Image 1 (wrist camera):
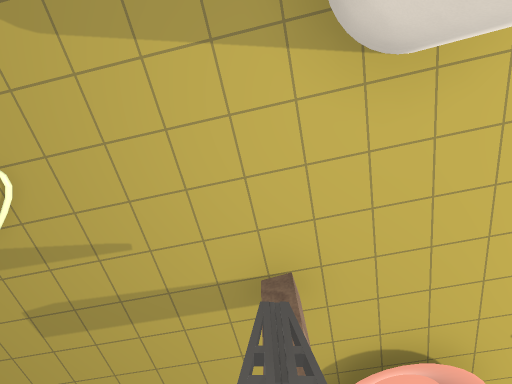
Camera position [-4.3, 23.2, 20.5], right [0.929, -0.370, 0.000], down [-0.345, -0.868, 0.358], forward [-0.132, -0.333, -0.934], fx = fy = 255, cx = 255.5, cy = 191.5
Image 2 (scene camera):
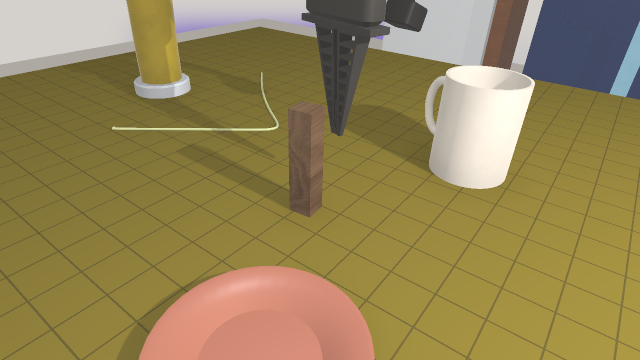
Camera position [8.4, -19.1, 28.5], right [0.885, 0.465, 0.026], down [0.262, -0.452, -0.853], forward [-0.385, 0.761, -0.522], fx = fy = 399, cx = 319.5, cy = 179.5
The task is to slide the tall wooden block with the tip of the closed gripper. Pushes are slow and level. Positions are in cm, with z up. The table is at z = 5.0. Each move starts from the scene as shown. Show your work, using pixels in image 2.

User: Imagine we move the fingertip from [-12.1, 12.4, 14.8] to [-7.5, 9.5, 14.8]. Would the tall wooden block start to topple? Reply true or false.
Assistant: Center of mass: [306, 161]
Path: [281, 99] to [307, 118]
The push is 9.8 cm up, and the edge of the base is 1.4 cm past the center of mass.
Tipping takes table friction over about 0.1, and most tables have more.
Answer: true

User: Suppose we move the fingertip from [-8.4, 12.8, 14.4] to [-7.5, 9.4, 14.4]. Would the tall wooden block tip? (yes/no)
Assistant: Center of mass: [306, 161]
Path: [315, 109] to [305, 123]
The push is 9.4 cm up, and the edge of the base is 1.3 cm past the center of mass.
Tipping takes table friction over about 0.1, and most tables have more.
Answer: yes
